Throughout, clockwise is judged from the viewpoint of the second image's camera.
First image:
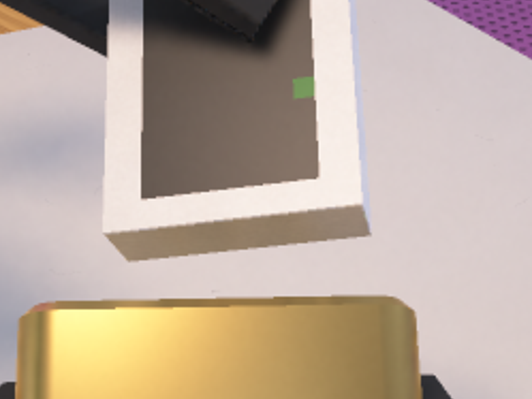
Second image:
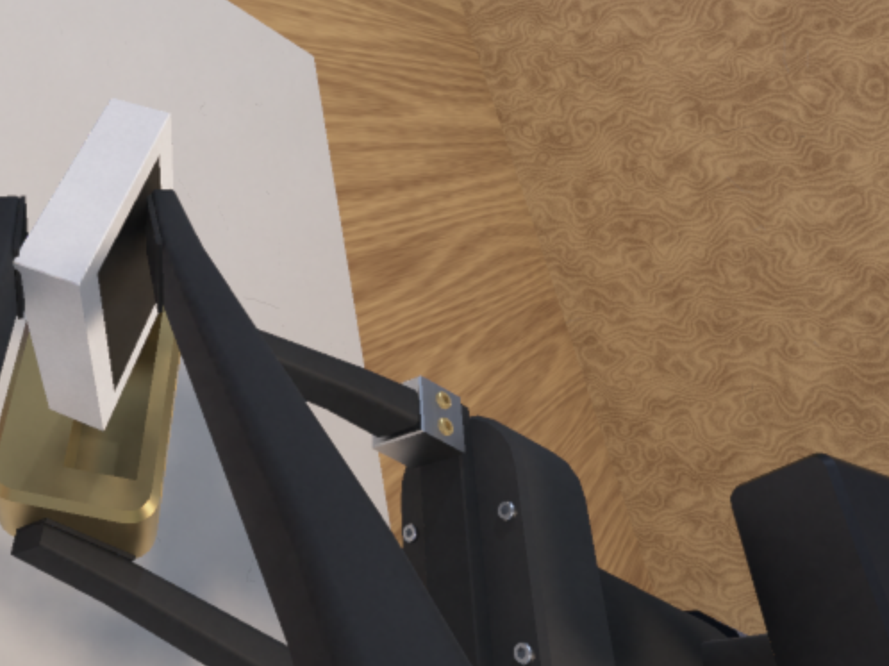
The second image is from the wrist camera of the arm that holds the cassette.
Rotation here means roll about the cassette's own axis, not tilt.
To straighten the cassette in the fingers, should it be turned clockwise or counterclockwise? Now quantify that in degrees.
27.0° counterclockwise
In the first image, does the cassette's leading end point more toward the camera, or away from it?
Toward
